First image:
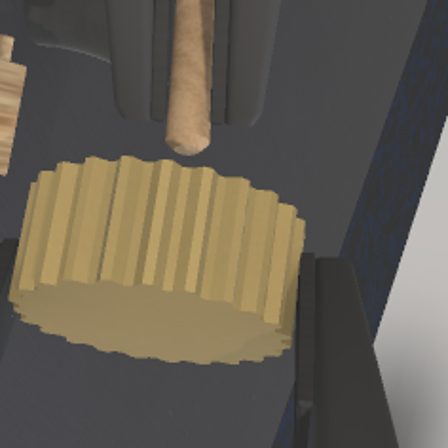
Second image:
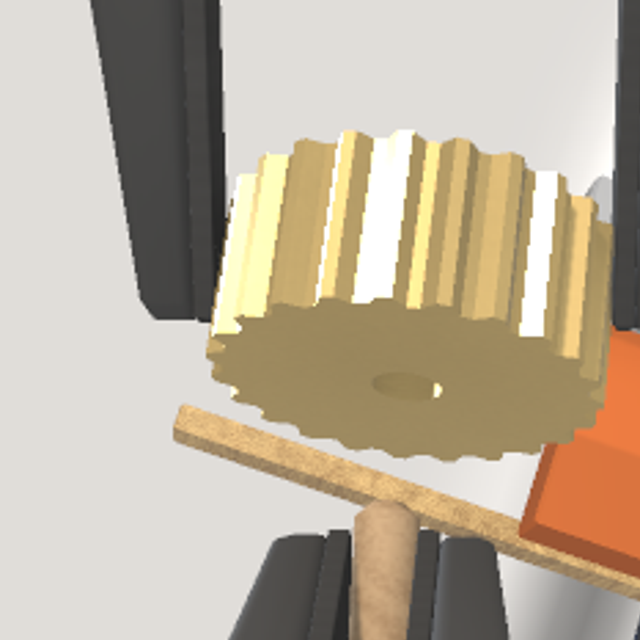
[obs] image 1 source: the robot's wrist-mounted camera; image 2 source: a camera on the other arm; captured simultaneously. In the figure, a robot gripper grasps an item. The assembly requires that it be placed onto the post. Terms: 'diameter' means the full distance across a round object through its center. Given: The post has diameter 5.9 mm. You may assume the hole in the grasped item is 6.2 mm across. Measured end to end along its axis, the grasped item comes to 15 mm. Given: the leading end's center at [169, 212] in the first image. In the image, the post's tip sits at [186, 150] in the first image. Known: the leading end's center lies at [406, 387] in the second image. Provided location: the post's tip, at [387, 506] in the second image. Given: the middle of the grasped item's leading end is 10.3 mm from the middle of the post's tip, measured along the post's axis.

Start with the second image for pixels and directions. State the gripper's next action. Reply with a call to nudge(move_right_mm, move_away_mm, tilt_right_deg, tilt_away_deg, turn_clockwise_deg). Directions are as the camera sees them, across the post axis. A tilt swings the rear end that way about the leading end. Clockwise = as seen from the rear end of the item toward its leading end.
nudge(-1.2, 3.2, -5, 0, 0)
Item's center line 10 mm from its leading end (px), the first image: [157, 285]
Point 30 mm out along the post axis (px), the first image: [170, 367]
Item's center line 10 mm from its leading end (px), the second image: [418, 286]
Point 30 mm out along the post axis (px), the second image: [399, 207]
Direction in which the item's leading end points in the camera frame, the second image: [-0.08, 0.94, -0.32]
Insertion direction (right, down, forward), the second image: [-0.01, 0.95, -0.32]
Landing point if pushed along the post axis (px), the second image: [402, 494]
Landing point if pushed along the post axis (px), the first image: [174, 140]

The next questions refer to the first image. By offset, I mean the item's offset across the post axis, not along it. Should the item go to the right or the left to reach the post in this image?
The right

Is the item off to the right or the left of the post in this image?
The left
